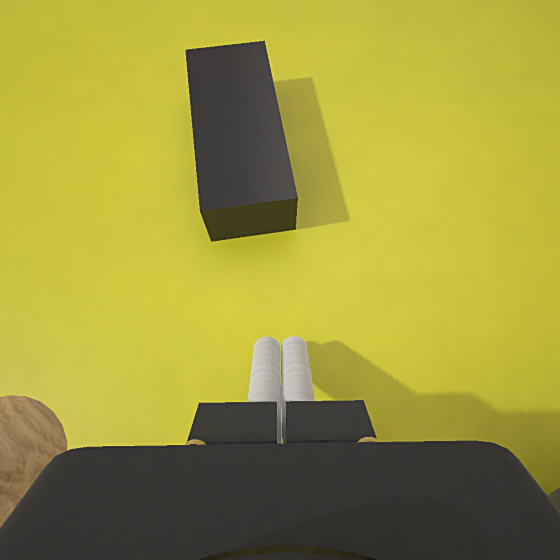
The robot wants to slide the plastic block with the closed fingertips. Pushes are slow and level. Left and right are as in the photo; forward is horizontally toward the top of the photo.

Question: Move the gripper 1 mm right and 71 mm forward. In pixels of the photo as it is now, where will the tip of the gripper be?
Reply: [282, 185]

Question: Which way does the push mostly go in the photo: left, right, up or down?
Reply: up

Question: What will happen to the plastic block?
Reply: It slides, and turns counterclockwise by about 5° (seen from above).

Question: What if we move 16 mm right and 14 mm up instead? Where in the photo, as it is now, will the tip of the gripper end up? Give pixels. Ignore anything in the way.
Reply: [328, 339]

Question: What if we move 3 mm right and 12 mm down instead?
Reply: [287, 354]
